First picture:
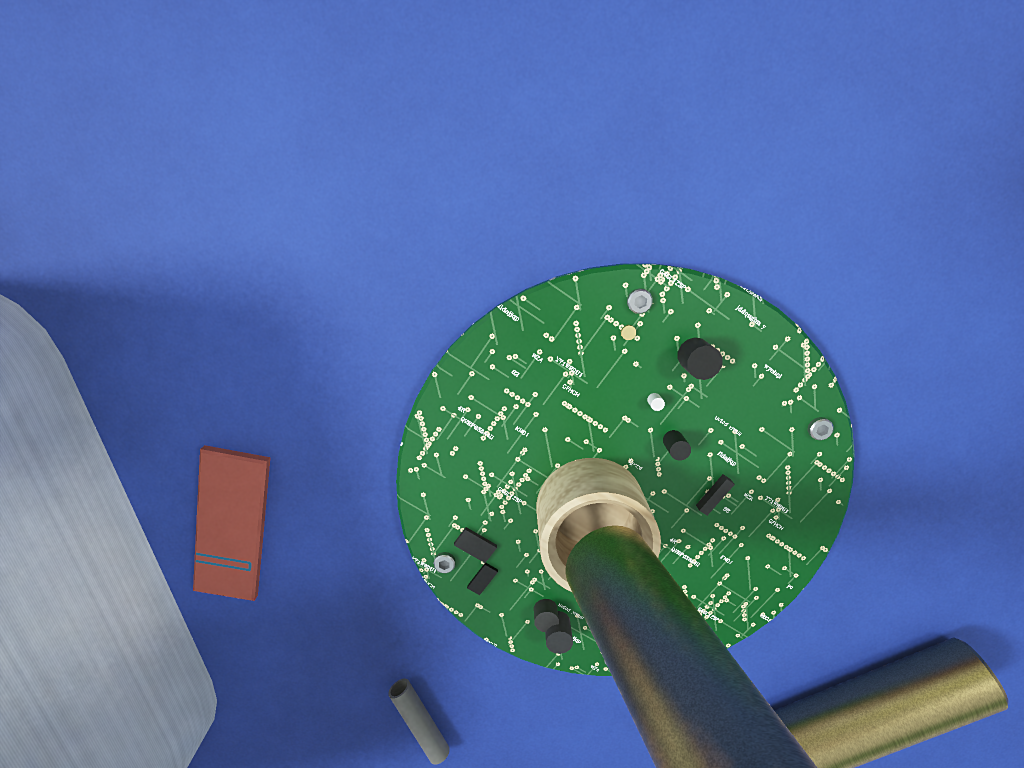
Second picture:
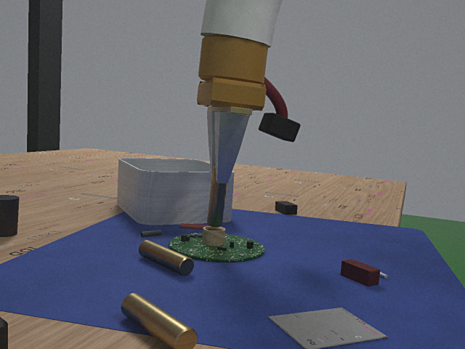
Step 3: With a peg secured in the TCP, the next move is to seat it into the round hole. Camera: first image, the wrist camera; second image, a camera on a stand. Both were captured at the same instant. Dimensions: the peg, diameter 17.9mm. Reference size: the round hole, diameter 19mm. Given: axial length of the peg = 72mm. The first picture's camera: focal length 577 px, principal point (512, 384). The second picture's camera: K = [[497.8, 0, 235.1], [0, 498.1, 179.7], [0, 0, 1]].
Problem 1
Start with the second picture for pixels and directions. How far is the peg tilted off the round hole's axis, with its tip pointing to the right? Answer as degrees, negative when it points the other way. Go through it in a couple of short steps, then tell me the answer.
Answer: Tip at (214, 224)
30 mm back along its center line: (217, 200)
If it were straight, that would be at (216, 198)
The difference has a component of 1.2 px to the right
At about 0.88 px/mm, that's 1.2 / 0.88 = 1.4 mm
Its tail end leans asin(1.4 / 30) = 3° that way, so its tip points to the left
Answer: -3
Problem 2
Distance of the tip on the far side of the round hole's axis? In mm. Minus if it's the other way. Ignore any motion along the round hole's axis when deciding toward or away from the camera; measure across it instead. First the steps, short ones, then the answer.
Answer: The second picture: tip at (214, 224), round hole at (214, 228)
The first picture: tip at (605, 561), round hole at (600, 546)
Let g be the gap along the axis, d the offset away from the second picture's camera, and s the offset to the right in the second picture
s ≈ -0.1 mm
In the second picture it looks 5.0 mm out along the axis: 0.97 g + 0.23 d = 5.0
In the first picture it looks 0.3 mm across the axis (right is positive): -0.89 d + 0.46 s = 0.3
Solving: g = 5.2 mm, d = -0.4 mm
Answer: -0.4
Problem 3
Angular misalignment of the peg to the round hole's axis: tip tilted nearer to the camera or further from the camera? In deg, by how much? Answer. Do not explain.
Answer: 11° further
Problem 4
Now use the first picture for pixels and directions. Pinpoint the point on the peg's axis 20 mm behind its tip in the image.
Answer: (647, 628)
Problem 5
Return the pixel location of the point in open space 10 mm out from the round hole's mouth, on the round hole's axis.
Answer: (608, 575)
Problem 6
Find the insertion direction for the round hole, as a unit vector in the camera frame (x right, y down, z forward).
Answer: [-0.01, -0.31, 0.95]
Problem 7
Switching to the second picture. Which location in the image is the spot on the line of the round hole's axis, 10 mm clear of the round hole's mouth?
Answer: (214, 220)
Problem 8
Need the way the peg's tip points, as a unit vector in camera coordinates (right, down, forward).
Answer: [-0.12, 0.94, 0.32]
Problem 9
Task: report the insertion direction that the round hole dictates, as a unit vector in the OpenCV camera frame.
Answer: [-0.07, 0.99, 0.13]
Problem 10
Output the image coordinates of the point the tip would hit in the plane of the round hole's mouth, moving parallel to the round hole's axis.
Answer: (214, 228)
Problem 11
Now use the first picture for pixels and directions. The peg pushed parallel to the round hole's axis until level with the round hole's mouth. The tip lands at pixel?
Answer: (601, 547)
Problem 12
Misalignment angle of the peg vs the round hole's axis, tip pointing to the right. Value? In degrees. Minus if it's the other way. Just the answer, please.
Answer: -11
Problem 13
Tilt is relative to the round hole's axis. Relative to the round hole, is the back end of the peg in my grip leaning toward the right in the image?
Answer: Yes
